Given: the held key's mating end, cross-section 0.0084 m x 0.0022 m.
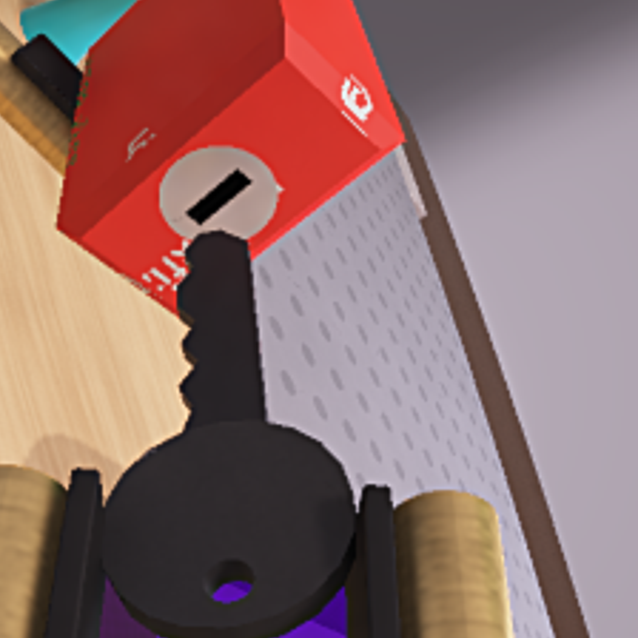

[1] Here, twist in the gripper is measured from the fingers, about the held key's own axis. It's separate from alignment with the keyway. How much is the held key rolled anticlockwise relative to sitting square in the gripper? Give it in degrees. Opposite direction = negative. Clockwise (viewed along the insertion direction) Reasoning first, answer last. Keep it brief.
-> Across its tip, its midline runs from [200, 241] to [222, 237]
Square in the fingers, that would run from [200, 239] to [222, 239]
So it's rolled about 12° anticlockwise
So: 12

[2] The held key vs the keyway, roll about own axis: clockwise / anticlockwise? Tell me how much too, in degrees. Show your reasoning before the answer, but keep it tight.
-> Across its tip, its midline runs from [200, 241] to [222, 237]
Matched to the keyway, that would run from [203, 245] to [219, 232]
So it's rolled about 35° clockwise
So: Clockwise, 35°

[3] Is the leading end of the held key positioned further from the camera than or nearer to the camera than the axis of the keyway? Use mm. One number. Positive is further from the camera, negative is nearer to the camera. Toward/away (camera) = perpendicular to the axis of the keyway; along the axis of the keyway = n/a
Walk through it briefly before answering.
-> Tip at [211, 239], keyway at [218, 197]
Gap along the axis ≈ 9.8 mm
Pushed straight in, it lands at [208, 192]
Its miss has a component of 5.5 px nearer to the camera
Scale that way ≈ 6.93 px/mm
Offset = 5.5 / 6.93 = 0.8 mm
So: -0.8
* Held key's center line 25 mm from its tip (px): [219, 395]
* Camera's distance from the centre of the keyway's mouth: 12.0 cm
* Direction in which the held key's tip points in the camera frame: [-0.10, -0.69, 0.72]
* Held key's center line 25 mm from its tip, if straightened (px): [219, 395]
